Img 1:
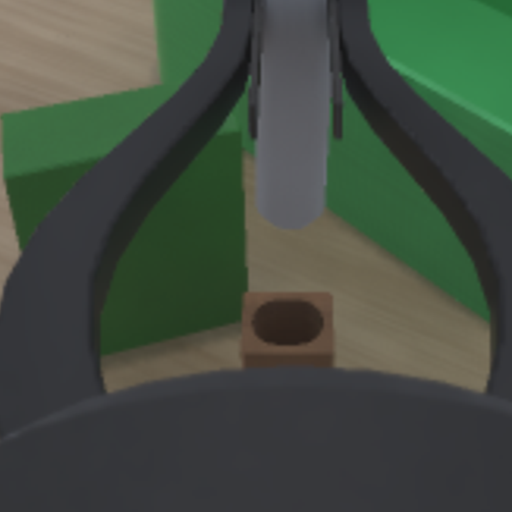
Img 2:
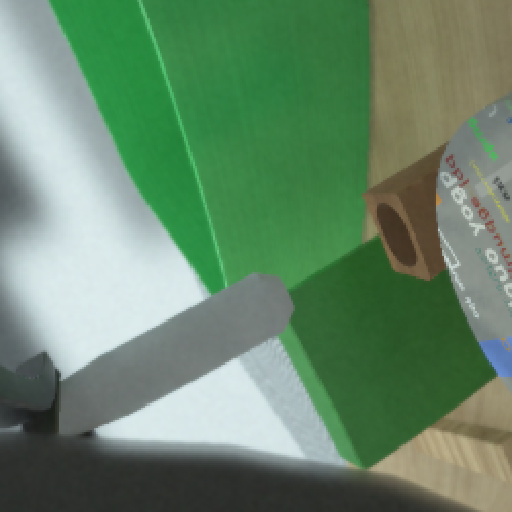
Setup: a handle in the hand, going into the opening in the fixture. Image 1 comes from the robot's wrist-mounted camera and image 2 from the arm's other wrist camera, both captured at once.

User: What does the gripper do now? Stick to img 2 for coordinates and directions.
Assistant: Move the handle 2.0 mm down in the image and 3.8 mm closer to the camera. Then push it straight in.

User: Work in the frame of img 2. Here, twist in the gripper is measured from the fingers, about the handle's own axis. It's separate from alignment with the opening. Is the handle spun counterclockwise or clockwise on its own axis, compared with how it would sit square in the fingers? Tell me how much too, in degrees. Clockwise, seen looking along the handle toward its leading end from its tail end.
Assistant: 0°
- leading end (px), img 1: (290, 218)
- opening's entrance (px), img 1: (287, 321)
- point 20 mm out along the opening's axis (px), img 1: (287, 259)
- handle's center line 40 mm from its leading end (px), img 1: (294, 61)
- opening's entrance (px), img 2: (396, 235)
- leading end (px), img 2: (284, 293)
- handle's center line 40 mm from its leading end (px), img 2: (113, 386)
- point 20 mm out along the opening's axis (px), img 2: (322, 281)
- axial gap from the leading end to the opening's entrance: 27.1 mm
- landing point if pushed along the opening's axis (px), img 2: (385, 231)
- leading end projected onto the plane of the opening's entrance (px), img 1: (290, 304)

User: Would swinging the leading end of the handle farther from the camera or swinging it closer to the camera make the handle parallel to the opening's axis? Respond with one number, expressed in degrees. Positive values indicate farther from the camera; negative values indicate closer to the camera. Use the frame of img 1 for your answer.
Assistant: 1

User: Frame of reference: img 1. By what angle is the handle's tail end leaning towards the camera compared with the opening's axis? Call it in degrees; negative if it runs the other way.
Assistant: -1
